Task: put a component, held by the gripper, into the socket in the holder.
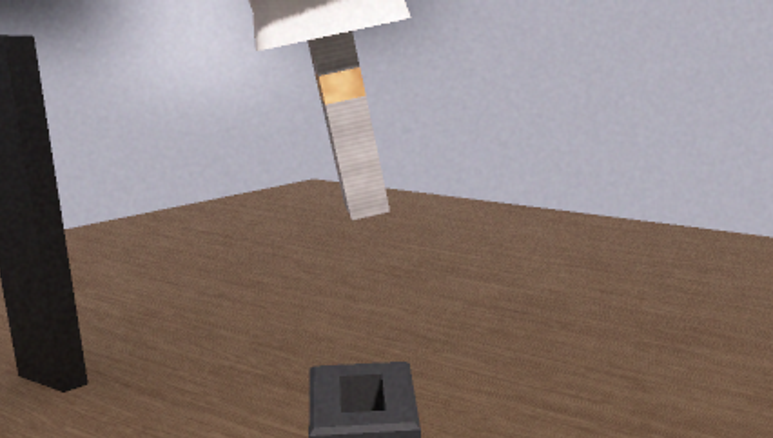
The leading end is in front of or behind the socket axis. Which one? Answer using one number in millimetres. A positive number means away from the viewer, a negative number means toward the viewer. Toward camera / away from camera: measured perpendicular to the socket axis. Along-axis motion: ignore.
+0.7

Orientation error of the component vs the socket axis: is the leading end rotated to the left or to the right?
Right

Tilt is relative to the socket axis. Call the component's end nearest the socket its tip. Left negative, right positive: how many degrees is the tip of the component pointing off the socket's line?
10°

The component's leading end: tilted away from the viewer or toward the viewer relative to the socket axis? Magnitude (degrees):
Toward, 8 degrees

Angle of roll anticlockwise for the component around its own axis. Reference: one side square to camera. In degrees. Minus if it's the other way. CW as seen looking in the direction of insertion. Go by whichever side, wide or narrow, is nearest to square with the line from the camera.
+4

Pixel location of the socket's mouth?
[362, 392]

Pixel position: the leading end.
[367, 209]

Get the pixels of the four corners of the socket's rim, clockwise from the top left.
[339, 376], [381, 373], [386, 410], [340, 412]

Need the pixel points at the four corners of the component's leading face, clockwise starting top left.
[345, 207], [381, 199], [390, 212], [351, 221]

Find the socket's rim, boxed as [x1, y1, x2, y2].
[339, 373, 386, 412]

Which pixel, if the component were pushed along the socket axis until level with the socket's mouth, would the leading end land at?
[374, 387]
